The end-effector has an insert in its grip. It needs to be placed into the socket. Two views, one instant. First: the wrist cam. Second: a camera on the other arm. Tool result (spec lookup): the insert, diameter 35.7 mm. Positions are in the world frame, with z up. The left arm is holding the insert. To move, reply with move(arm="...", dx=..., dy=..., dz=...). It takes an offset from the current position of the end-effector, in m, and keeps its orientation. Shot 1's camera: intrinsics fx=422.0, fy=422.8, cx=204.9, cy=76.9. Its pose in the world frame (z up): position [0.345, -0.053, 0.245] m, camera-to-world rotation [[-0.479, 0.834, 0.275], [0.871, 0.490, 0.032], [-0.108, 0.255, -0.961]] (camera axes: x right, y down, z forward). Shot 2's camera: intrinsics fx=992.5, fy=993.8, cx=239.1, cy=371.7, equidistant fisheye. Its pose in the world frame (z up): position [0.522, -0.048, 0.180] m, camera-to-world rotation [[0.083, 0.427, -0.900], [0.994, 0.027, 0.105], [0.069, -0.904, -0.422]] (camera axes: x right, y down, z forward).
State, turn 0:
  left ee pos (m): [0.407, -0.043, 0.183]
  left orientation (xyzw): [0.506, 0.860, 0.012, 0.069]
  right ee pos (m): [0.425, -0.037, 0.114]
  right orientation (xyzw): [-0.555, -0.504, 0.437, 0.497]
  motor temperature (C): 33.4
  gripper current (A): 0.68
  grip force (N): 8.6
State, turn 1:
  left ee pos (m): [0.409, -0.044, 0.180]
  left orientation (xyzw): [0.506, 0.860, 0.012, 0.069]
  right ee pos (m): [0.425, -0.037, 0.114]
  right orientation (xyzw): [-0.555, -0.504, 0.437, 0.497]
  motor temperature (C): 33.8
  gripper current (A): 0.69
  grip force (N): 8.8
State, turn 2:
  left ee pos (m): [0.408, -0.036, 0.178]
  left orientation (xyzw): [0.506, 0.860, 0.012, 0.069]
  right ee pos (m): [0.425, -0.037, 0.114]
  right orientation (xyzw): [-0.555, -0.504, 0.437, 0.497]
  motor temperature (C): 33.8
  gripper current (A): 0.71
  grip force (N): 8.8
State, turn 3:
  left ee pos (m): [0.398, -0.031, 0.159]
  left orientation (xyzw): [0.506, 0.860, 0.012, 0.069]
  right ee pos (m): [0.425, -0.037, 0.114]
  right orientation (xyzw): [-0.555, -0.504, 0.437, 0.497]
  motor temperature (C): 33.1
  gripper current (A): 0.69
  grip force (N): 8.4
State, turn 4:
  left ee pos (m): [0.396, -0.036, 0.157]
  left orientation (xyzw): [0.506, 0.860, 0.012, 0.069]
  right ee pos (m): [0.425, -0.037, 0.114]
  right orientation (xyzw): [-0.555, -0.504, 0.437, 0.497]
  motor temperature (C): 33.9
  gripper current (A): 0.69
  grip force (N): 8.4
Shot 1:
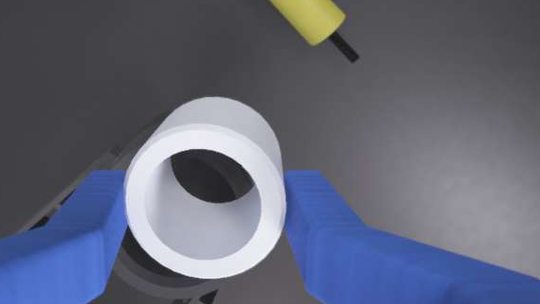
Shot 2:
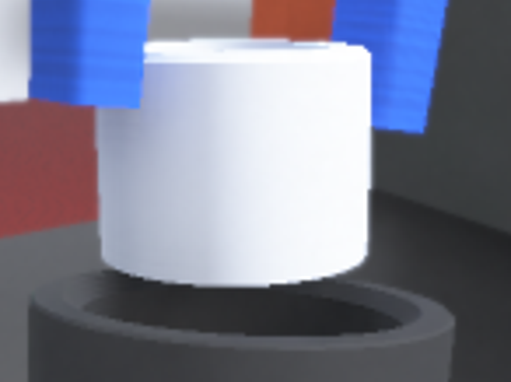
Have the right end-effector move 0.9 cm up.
move(arm="right", dx=0.000, dy=0.000, dz=0.009)
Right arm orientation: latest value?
[-0.555, -0.504, 0.437, 0.497]
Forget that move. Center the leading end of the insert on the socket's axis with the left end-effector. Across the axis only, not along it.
move(arm="left", dx=0.021, dy=-0.001, dz=0.004)
